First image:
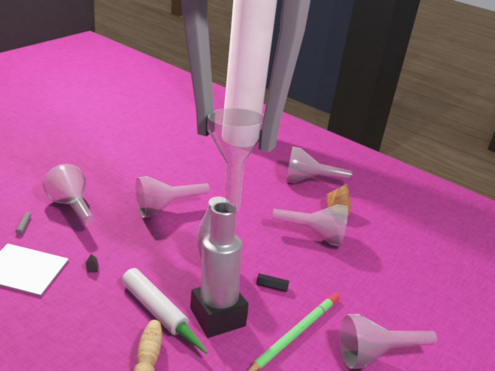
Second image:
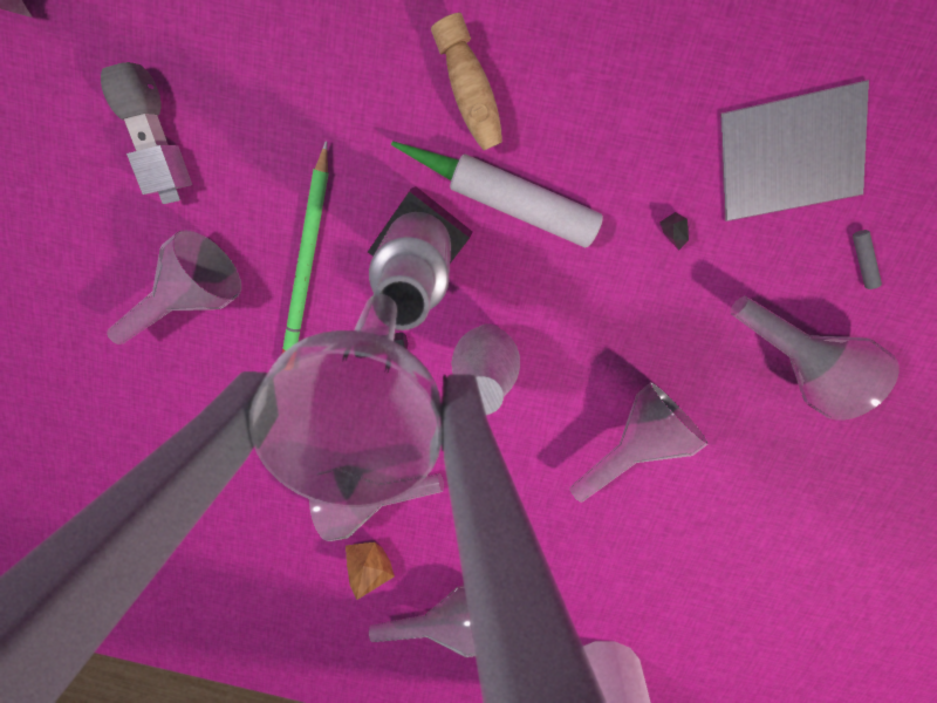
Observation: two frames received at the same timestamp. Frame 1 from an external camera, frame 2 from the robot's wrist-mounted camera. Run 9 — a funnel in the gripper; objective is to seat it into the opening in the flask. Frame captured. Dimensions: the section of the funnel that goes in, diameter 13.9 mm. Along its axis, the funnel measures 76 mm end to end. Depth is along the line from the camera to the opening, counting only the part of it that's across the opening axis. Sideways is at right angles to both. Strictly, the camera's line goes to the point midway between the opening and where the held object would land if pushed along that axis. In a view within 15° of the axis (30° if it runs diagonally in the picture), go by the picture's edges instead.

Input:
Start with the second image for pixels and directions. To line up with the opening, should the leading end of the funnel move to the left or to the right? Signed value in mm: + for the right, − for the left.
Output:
+6

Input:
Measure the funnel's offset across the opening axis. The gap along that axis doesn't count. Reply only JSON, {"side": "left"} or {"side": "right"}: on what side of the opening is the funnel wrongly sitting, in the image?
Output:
{"side": "left"}

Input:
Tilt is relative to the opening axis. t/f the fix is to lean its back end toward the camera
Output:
true

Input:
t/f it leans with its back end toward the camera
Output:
false

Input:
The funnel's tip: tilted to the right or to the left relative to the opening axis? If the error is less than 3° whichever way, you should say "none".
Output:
none

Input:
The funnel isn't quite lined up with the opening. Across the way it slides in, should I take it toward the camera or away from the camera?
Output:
toward

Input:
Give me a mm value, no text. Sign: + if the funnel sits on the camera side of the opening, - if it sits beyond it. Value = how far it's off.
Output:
-4

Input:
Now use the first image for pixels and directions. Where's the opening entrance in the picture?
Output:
(223, 207)

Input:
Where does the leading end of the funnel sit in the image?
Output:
(232, 208)

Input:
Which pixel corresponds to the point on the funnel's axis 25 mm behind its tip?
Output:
(234, 180)

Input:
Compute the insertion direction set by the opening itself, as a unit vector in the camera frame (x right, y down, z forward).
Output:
[-0.06, 0.88, 0.46]

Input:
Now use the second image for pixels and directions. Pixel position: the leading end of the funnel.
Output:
(381, 308)

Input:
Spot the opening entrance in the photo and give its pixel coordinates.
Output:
(401, 303)

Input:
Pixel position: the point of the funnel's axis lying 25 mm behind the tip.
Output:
(372, 339)

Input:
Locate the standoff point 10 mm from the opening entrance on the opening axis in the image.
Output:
(398, 313)

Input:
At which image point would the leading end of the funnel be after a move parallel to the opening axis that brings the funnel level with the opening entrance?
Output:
(381, 308)

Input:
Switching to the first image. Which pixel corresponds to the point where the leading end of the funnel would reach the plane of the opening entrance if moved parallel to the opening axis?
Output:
(232, 209)
